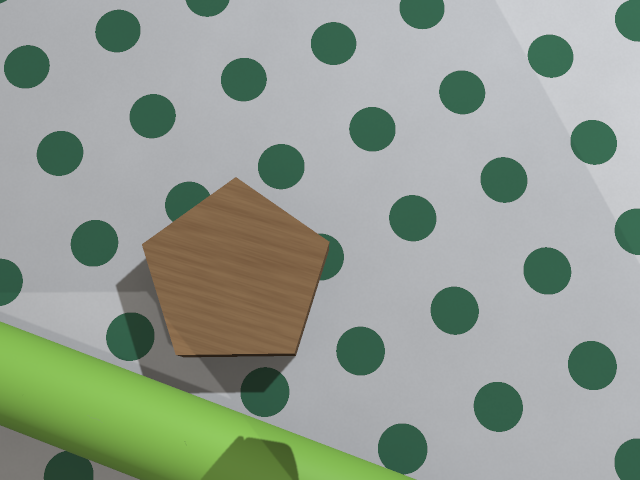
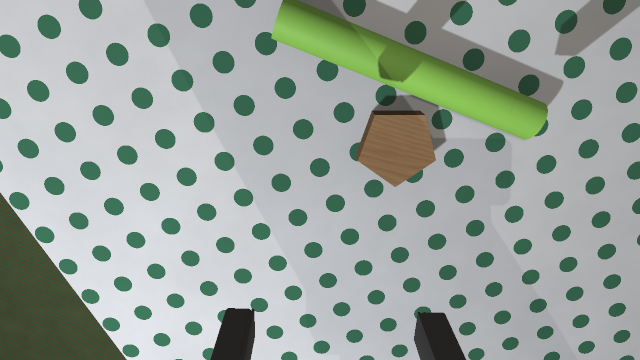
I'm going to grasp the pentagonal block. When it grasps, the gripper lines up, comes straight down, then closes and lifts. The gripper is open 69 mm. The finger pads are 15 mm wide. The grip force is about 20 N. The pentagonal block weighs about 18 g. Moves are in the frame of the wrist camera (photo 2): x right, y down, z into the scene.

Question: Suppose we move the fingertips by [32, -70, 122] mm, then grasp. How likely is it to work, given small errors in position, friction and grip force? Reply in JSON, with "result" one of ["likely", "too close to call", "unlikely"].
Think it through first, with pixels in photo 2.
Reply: Open fingertips: [325, 167] and [419, 170]
Their height above the table: 7 mm
Way in: a finger hits the pentagonal block at [423, 164].
Answer: {"result": "unlikely"}

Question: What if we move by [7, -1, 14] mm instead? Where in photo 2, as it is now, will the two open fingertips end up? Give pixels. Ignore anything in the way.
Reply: [274, 309] and [422, 312]

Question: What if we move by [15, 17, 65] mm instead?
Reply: [297, 311] and [414, 314]

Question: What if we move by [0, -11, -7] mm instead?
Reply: [252, 301] and [419, 305]
